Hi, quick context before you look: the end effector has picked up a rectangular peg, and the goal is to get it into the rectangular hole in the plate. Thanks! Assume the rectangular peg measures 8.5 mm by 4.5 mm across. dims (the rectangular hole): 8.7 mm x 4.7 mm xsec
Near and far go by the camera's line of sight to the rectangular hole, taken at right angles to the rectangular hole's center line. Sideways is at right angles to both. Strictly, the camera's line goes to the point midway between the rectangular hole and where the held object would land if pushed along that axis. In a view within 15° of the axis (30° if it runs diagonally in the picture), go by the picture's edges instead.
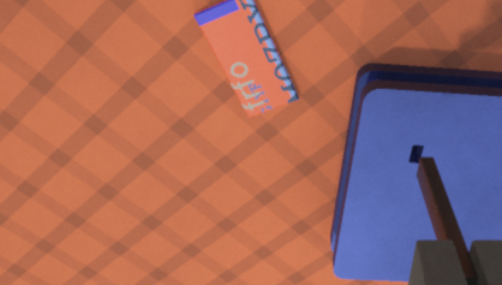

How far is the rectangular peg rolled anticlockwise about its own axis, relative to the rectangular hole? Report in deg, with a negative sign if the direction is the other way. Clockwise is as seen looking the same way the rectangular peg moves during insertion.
4.8

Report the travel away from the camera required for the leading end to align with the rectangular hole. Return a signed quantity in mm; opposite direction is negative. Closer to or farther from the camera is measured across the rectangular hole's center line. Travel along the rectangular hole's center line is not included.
20.9

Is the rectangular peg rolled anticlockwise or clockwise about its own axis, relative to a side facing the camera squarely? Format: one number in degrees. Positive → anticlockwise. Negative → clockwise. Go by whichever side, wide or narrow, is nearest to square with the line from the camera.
-22.9

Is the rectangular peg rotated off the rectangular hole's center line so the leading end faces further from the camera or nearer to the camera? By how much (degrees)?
5.6 degrees nearer

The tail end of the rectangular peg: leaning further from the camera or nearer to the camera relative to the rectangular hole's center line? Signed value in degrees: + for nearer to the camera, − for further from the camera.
-5.6

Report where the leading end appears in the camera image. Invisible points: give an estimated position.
(424, 166)

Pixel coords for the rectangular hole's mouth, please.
(416, 154)

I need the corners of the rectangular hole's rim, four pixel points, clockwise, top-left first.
(412, 144), (424, 145), (419, 163), (408, 162)

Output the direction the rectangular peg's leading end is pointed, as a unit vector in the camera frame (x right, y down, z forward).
[-0.04, -0.65, 0.76]

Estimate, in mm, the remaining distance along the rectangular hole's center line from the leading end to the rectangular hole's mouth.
35.8 mm

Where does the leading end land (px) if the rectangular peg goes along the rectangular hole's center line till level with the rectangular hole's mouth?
(403, 111)
